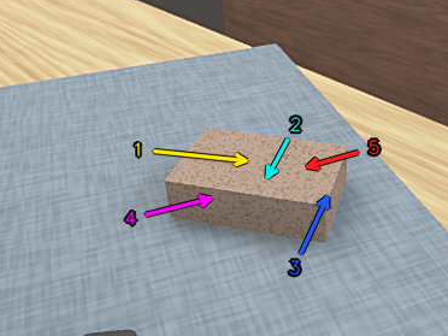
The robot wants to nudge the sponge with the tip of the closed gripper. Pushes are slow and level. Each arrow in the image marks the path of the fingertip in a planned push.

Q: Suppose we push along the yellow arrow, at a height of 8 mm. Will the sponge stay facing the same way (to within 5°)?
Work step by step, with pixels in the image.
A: The push goes from (154, 151) to (245, 160).
In the image, it goes mostly right.
The center of mass is at (261, 180). Projected to the push's height, it's at (261, 188).
The push's line passes above the center of mass.
Pushing right, above the center of mass, turns it clockwise.
Answer: No
